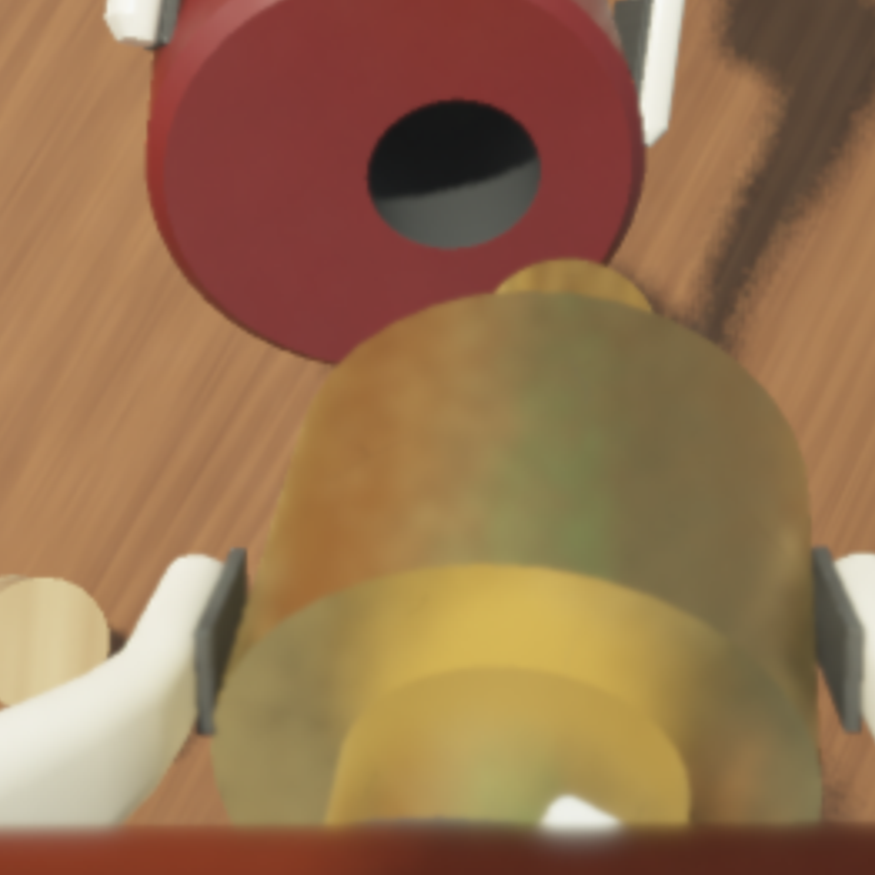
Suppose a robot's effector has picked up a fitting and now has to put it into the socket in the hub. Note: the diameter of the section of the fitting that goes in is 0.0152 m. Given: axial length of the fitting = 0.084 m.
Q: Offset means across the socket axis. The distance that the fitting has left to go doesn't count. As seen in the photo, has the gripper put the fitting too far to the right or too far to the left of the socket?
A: It has put it too far to the right.
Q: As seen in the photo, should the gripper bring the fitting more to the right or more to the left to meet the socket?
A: It should bring it more to the left.
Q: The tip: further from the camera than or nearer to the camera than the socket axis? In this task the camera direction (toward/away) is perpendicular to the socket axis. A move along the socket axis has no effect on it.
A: further
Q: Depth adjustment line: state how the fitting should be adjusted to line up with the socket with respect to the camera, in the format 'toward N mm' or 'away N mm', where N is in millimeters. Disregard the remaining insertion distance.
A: toward 1.8 mm
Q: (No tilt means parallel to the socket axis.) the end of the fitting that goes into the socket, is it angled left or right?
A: right
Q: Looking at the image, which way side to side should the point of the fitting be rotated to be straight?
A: Left
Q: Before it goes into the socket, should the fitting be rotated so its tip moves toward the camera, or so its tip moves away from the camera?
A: It should be rotated so its tip moves toward the camera.
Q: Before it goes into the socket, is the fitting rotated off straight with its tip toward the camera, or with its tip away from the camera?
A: It's rotated with its tip away from the camera.
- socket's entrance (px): (454, 175)
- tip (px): (571, 326)
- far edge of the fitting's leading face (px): (582, 390)
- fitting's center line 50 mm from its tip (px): (516, 765)
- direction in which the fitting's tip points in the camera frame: [0.09, -0.60, 0.80]
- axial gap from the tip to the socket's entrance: 25.2 mm
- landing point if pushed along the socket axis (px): (536, 175)
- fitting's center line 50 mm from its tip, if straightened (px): (673, 769)
